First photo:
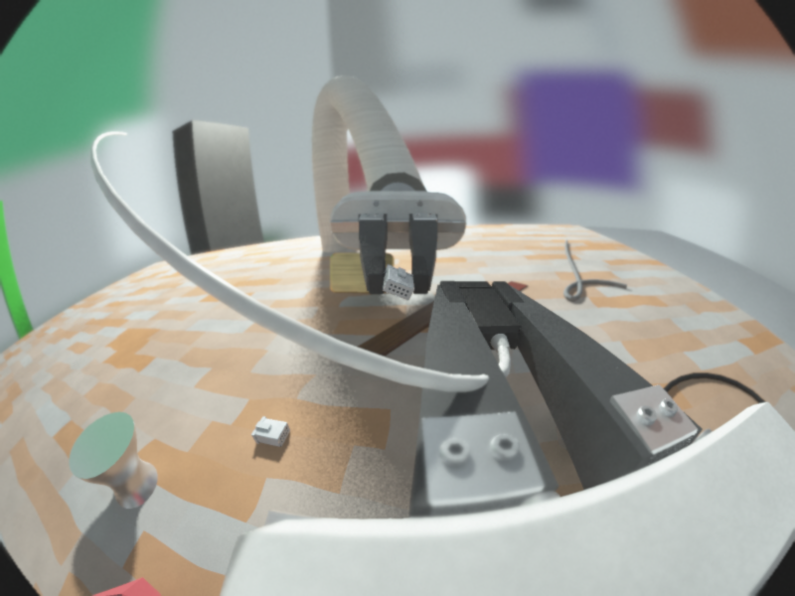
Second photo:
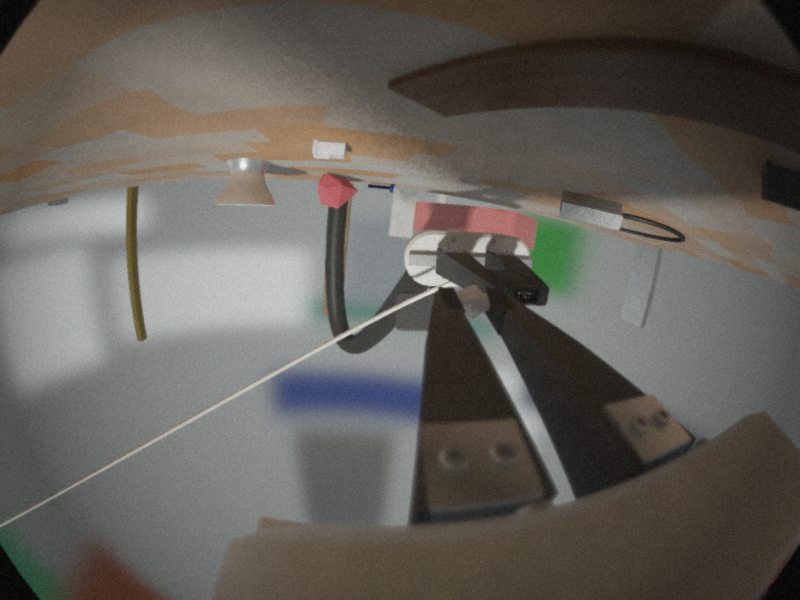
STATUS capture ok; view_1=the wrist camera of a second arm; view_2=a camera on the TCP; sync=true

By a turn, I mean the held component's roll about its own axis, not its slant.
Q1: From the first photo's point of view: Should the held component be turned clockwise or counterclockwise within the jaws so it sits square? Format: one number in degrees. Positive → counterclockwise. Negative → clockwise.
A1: 23
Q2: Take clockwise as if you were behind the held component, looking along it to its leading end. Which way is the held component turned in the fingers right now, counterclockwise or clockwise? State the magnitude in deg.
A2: Counterclockwise, 23°
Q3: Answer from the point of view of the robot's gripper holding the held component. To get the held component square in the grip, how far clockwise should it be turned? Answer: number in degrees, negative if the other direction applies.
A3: 23
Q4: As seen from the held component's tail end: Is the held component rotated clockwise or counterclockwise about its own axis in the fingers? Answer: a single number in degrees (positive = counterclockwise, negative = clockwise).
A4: 23
